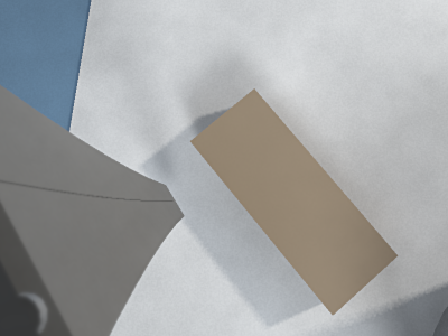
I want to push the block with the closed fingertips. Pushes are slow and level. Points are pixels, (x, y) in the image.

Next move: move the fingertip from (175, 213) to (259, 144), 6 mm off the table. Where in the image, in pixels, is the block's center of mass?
(291, 197)

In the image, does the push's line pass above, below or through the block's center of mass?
Above it

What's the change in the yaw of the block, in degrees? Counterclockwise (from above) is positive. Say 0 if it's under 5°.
-25
